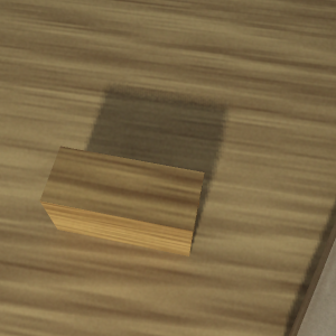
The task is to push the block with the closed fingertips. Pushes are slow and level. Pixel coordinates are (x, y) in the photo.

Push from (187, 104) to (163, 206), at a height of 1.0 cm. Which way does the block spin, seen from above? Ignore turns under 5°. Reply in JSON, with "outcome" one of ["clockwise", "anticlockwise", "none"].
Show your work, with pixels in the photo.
In the photo, it goes mostly down.
The center of mass is at (126, 202). Projected to the push's height, it's at (127, 207).
The push's line passes right of the center of mass.
Pushing down, right of the center of mass, turns it clockwise.
Answer: {"outcome": "clockwise"}
